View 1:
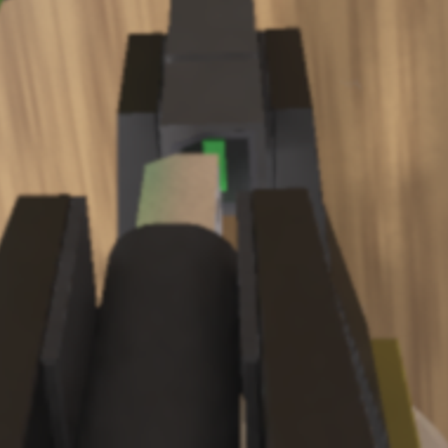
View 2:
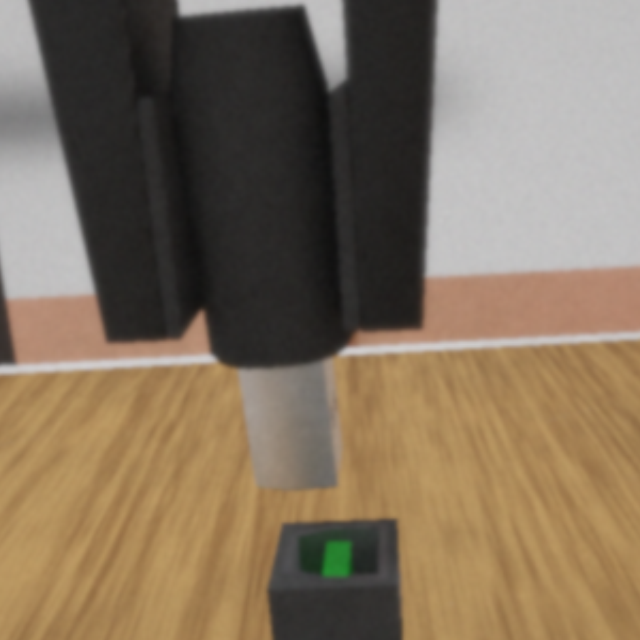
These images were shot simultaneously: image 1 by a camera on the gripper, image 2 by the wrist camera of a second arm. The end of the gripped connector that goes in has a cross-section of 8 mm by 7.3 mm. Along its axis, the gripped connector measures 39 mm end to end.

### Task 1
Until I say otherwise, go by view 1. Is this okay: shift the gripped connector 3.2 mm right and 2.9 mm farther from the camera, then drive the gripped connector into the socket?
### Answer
Not yet. Tilt the gripped connector's back end 2° right, pivoting on its tip. Then make that move, and slide it straight in.
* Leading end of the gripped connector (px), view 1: (183, 186)
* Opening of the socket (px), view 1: (214, 170)
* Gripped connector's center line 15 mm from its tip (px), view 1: (173, 298)
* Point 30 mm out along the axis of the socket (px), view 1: (216, 400)
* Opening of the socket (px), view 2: (336, 551)
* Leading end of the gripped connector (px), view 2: (300, 470)
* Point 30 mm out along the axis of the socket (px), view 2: (312, 216)
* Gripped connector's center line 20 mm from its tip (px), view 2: (271, 254)
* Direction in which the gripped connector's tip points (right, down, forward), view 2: [0.09, 0.93, 0.35]
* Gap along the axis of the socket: 6.6 mm
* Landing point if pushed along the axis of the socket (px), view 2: (305, 536)
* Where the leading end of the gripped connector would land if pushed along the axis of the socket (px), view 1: (185, 147)
